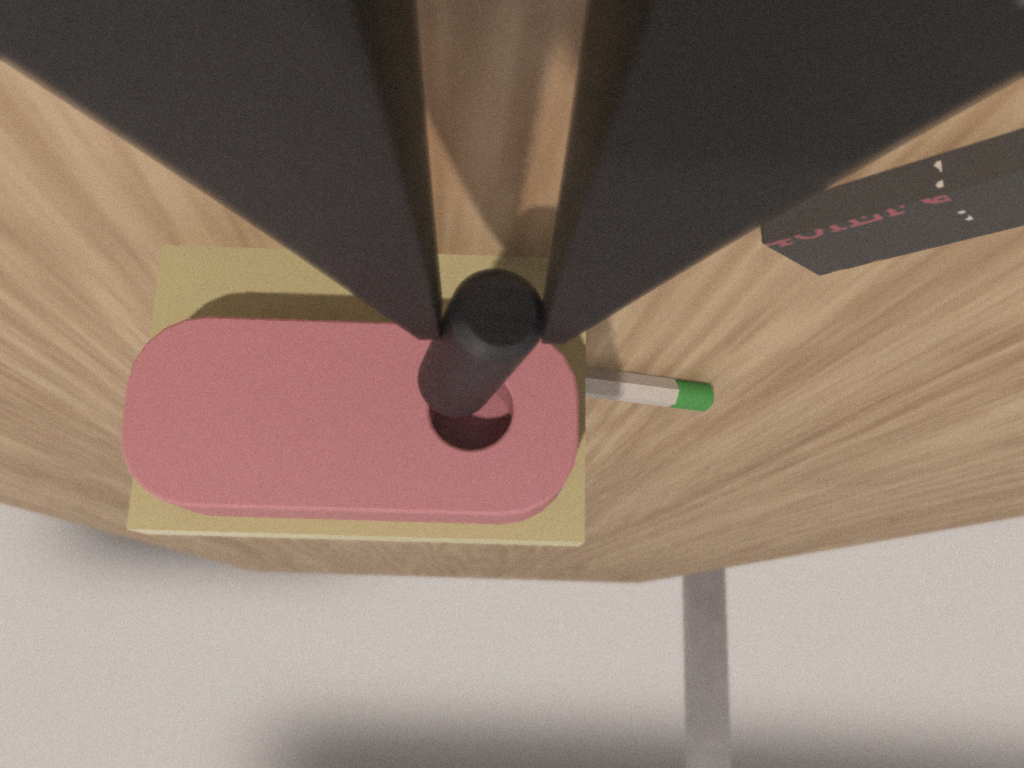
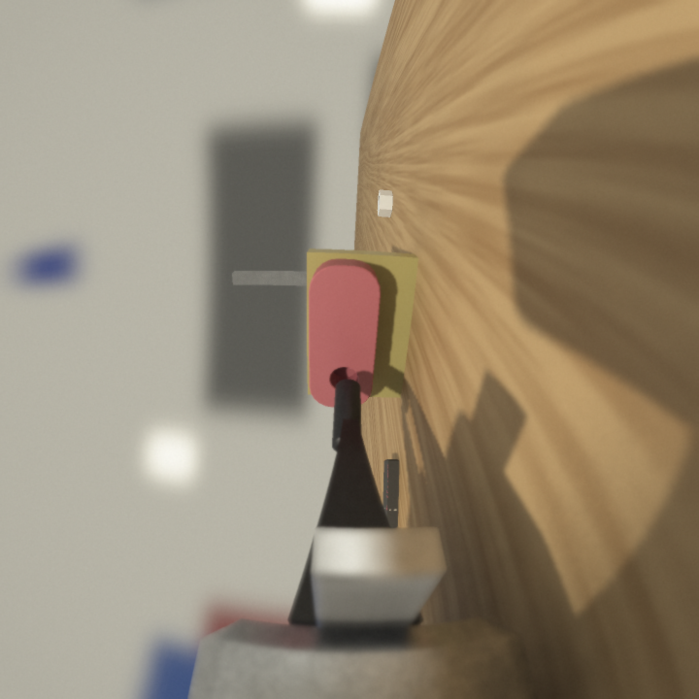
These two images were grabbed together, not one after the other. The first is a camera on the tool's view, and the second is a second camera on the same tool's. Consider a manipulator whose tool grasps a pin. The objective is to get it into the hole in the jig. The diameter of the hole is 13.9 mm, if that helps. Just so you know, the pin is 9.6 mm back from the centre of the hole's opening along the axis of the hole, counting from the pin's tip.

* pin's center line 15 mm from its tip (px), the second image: (347, 409)
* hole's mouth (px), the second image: (344, 379)
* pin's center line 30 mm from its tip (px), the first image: (490, 325)
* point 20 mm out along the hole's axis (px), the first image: (469, 377)
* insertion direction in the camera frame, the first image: [-0.02, 0.24, 0.97]
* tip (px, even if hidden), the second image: (348, 386)
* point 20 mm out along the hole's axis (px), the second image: (343, 403)
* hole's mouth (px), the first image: (471, 407)
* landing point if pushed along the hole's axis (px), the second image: (348, 375)
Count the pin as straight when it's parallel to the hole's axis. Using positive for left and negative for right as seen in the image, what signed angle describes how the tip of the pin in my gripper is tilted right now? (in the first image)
10°
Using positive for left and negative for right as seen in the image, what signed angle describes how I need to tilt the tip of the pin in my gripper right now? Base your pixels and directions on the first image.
-10°
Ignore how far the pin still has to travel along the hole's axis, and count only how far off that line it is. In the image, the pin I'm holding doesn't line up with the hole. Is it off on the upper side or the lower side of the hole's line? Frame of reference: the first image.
upper
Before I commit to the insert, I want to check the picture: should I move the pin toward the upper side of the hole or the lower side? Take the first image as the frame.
Move it toward the lower side in the picture.
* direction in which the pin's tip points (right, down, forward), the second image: [0.01, -0.60, 0.80]
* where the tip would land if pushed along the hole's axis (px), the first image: (456, 396)
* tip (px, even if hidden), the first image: (454, 381)
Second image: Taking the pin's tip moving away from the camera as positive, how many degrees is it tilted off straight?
-10°
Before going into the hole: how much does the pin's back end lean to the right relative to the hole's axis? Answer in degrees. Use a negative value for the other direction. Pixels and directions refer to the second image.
0
